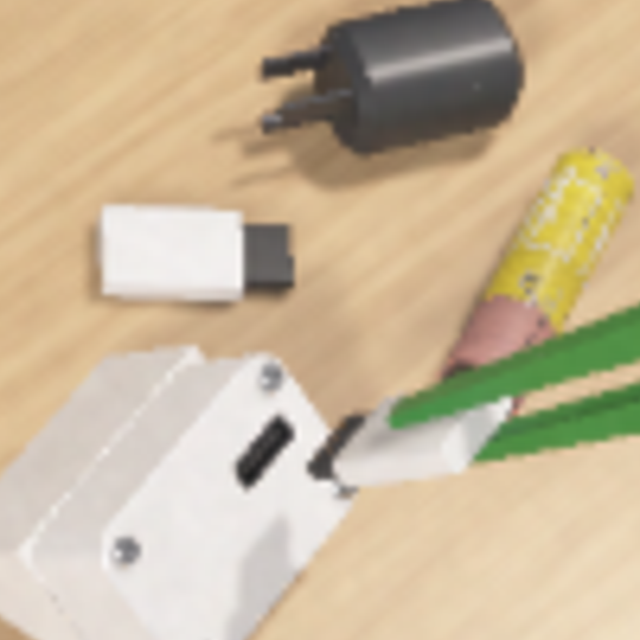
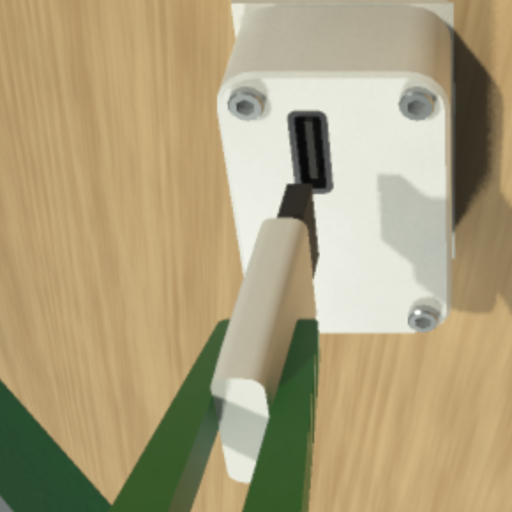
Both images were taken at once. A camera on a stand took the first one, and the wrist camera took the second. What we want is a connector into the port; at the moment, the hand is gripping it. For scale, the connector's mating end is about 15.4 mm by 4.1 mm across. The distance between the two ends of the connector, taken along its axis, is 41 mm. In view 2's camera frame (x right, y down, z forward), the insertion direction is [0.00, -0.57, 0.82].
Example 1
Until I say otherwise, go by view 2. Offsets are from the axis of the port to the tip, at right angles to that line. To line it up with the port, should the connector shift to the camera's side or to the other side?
the other side
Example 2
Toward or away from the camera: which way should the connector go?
Away from the camera
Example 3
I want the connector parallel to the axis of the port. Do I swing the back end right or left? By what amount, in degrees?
right, 3°
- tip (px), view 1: (329, 448)
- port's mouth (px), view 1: (263, 451)
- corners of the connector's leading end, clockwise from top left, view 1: (345, 414), (356, 430), (314, 482), (302, 467)
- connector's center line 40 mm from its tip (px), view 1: (472, 426)
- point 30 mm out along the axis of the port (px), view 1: (369, 442)
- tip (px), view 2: (303, 220)
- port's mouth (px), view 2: (310, 153)
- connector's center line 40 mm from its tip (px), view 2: (247, 425)
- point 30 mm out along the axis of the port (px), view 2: (287, 275)
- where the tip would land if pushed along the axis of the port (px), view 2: (316, 151)
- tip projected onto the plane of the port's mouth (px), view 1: (267, 453)
